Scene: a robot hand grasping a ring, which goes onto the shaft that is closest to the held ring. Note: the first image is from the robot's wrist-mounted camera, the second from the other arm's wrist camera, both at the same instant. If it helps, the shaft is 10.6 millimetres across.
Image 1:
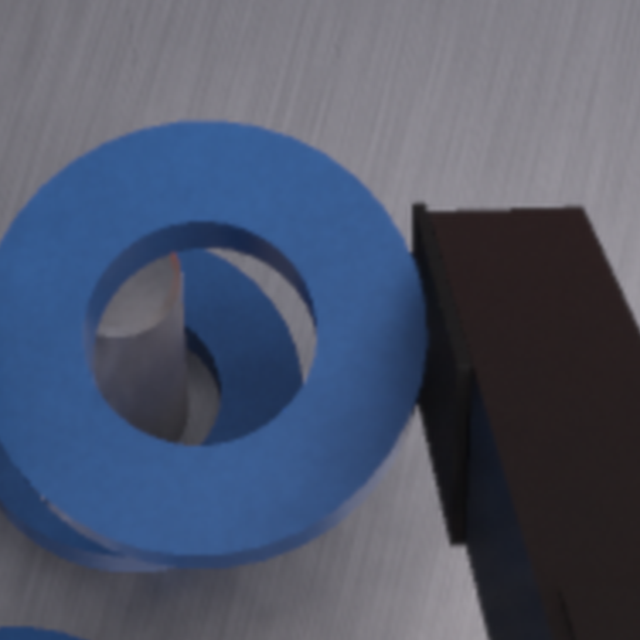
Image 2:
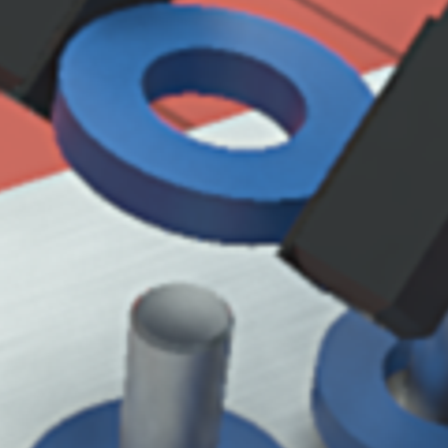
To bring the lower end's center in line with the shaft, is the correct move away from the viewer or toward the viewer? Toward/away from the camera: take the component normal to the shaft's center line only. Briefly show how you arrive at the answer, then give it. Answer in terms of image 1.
Image 1: lower end at (205, 355), shaft at (116, 274)
Image 2: lower end at (213, 145), shaft at (182, 312)
Let g be the gap along the axis, d the offset away from image 1's camera, and s the offset to the right in image 1
s ≈ 6.4 mm
In image 1 it looks -6.9 mm out along the axis: 0.4 g + 0.91 d - 0.04 s = -6.9
In image 2 it looks 17.2 mm out along the axis: 0.74 g - 0.56 d + 0.37 s = 17.2
Solving: g = 10.9 mm, d = -12.1 mm
So: away
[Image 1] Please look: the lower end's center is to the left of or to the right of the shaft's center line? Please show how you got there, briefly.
Lower end at (205, 355), shaft at (116, 274)
Gap along the axis ≈ 10.9 mm
Pushed straight on, it lands at (206, 404)
Its miss has a component of 78.4 px to the right
Scale that way ≈ 12.31 px/mm
Offset = 78.4 / 12.31 = 6.4 mm
So: right
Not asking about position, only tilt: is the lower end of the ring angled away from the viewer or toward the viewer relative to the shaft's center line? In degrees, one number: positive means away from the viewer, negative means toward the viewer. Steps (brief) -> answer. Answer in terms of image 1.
Lower end at (205, 355)
10 mm back along its center line: (196, 316)
If it were straight, that would be at (203, 303)
The difference has a component of 11.6 px toward the viewer
At about 13.15 px/mm, that's 11.6 / 13.15 = 0.9 mm
Its rear end leans asin(0.9 / 10) = 5° that way, so its lower end points away from the viewer
So: +5
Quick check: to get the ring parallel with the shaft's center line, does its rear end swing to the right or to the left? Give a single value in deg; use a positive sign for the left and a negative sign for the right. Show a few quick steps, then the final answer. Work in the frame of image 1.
Lower end at (205, 355)
10 mm back along its center line: (196, 316)
If it were straight, that would be at (203, 303)
The difference has a component of 8.9 px to the left
At about 14.21 px/mm, that's 8.9 / 14.21 = 0.6 mm
Its rear end leans asin(0.6 / 10) = 3° that way, so its lower end points to the right
So: -3
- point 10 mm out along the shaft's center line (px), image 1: (109, 222)
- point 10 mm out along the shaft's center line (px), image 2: (190, 236)
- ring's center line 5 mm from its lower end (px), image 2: (222, 105)
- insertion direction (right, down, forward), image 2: [-0.12, 0.72, 0.69]
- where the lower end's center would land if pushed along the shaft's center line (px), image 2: (204, 227)
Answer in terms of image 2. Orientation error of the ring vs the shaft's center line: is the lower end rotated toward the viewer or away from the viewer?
toward
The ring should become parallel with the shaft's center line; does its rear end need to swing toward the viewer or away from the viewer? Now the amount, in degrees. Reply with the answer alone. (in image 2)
toward, 2°
